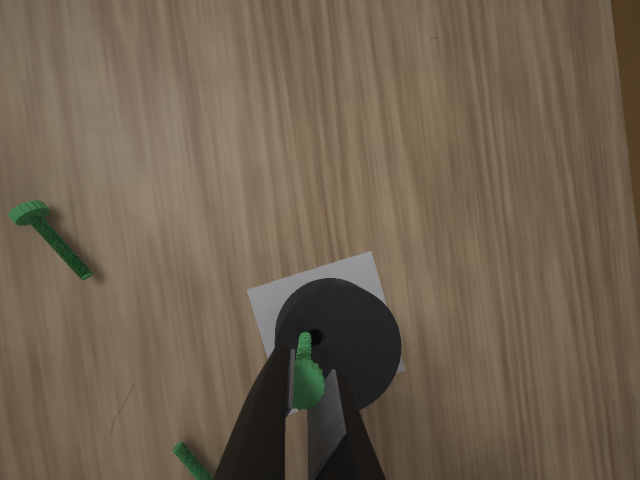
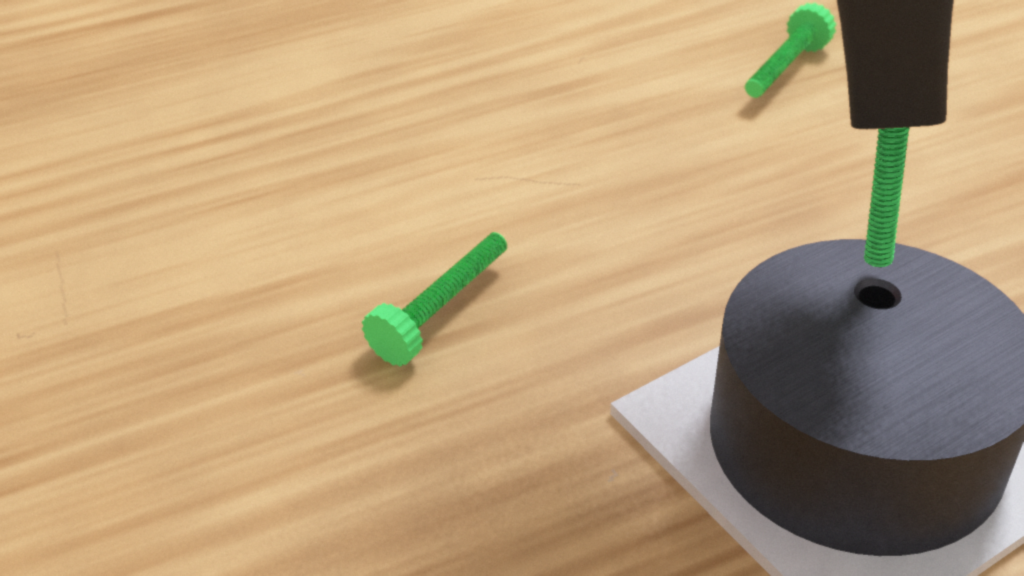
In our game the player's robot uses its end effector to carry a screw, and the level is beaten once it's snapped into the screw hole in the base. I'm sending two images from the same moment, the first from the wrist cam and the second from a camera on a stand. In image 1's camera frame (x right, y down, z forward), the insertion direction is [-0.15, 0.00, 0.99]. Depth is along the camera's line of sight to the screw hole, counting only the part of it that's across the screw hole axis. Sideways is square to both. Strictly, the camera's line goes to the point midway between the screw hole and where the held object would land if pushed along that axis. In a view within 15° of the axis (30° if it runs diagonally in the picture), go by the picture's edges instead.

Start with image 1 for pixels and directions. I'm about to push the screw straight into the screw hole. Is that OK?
No. Swing the screw's rear end 7 degrees right, pivoting on its tip. Move the screw 4 mm right and 4 mm away from the camera. Then slide it straight in.
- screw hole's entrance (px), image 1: [314, 338]
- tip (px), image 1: [305, 338]
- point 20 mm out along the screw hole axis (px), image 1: [321, 355]
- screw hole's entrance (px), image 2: [877, 293]
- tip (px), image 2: [878, 259]
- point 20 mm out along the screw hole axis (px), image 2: [896, 217]
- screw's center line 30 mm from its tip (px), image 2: [893, 131]
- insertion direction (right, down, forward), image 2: [0.01, 0.74, 0.67]
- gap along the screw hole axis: 5 mm
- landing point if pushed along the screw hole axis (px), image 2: [874, 276]
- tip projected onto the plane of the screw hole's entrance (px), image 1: [304, 334]
